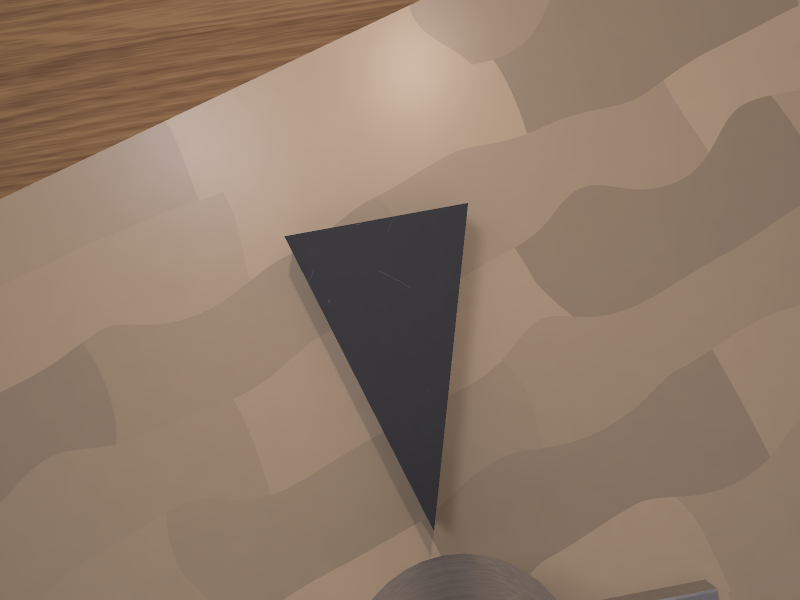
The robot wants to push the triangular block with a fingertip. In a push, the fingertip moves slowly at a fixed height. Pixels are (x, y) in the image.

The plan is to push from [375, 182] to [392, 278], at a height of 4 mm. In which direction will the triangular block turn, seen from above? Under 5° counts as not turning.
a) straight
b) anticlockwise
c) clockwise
a
